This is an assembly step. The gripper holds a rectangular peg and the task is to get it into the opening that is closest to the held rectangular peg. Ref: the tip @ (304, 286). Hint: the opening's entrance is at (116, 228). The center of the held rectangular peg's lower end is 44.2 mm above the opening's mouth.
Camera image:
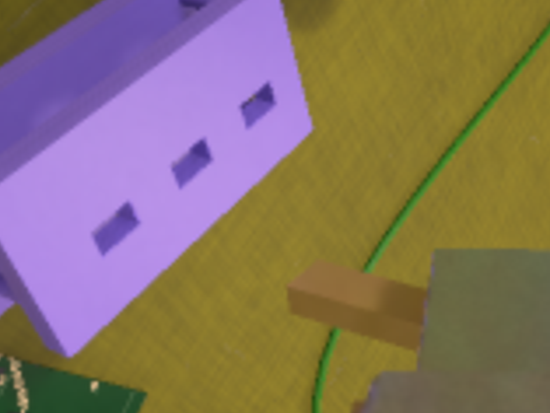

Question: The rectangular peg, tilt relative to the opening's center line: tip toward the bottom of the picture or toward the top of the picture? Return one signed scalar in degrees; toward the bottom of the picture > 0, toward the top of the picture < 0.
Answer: 5

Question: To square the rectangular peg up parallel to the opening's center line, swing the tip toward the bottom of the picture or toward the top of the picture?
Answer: Up

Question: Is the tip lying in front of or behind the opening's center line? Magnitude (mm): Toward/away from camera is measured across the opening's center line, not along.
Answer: In front, 5.7 mm

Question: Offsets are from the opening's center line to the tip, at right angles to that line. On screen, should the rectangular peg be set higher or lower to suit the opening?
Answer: lower

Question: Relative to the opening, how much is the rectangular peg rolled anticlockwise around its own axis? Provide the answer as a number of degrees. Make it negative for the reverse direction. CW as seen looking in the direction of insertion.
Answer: -14

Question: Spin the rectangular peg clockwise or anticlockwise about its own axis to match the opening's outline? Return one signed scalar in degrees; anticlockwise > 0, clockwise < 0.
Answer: 14

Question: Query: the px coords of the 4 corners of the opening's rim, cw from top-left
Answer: (91, 233), (129, 201), (140, 224), (103, 256)

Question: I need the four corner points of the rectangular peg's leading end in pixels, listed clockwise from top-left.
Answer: (285, 285), (318, 259), (321, 286), (289, 313)

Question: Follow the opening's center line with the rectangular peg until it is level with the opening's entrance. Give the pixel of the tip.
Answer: (101, 205)

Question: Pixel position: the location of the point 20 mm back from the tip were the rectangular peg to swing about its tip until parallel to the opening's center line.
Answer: (410, 328)

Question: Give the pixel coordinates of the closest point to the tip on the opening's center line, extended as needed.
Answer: (314, 308)
